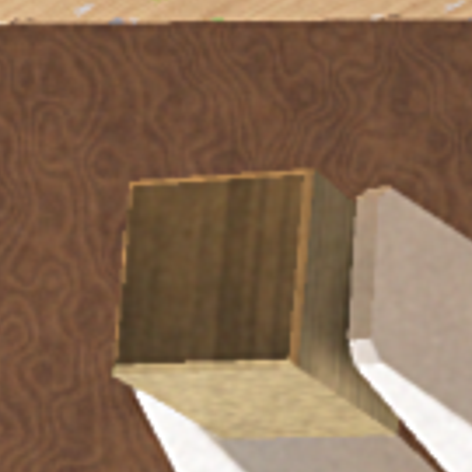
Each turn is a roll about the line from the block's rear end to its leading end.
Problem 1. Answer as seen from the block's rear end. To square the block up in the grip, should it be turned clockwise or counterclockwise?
Clockwise
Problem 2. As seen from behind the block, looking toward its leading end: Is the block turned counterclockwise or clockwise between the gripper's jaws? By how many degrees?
5° counterclockwise
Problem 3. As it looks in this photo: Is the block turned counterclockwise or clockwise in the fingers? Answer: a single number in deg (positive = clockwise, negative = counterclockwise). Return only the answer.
5
